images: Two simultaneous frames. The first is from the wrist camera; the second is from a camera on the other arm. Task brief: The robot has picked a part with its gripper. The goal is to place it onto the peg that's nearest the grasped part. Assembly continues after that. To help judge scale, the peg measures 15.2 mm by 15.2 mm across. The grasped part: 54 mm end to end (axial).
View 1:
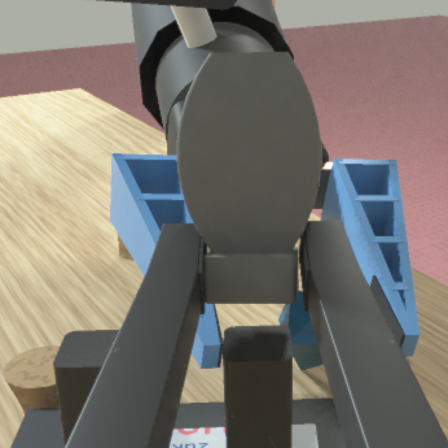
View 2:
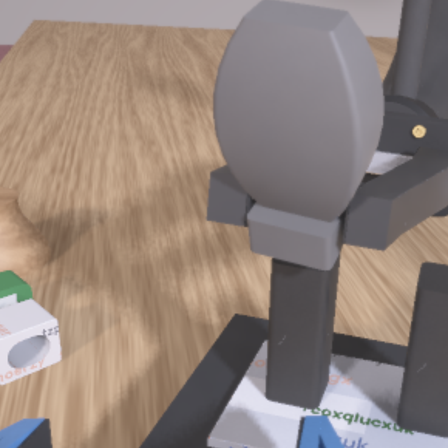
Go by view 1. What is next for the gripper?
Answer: Tilt the part's top 18° toward the camera, pivoting on its bottom. Twist it 6° counterclockwise, as seen from its top. Move the part 0.6 mm right and 6.5 mm toward the camera. Then push it straight on.
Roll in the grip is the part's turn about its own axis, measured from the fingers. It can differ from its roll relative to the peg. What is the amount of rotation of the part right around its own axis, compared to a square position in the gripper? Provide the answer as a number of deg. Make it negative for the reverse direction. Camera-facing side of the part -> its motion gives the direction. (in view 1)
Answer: -6
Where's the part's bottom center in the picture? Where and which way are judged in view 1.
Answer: (253, 295)
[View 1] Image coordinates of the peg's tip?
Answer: (257, 342)
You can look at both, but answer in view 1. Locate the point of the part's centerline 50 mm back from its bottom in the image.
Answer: (251, 73)
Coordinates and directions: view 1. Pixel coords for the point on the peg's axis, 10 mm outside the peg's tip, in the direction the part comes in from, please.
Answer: (256, 303)
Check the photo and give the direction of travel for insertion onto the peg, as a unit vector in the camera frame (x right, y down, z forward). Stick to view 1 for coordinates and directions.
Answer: [-0.01, 0.92, 0.38]
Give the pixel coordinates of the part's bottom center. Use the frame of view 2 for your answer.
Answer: (304, 234)
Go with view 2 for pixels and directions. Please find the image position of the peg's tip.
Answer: (307, 254)
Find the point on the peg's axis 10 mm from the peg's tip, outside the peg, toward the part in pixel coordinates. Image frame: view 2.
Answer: (309, 218)
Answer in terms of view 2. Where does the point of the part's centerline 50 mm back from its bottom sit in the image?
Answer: (297, 34)
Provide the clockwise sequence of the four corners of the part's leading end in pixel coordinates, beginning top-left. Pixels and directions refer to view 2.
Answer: (282, 200), (357, 218), (329, 273), (248, 252)
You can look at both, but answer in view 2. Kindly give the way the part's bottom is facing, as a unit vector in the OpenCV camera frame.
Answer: [-0.02, 0.76, 0.65]
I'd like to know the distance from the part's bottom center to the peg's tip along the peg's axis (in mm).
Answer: 8.4 mm
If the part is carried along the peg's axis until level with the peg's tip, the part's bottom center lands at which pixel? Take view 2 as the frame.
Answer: (302, 266)
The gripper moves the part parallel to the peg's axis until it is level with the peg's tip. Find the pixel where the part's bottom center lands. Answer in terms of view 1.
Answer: (254, 328)
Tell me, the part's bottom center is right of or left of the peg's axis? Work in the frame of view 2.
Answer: left
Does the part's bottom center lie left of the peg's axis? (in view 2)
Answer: yes
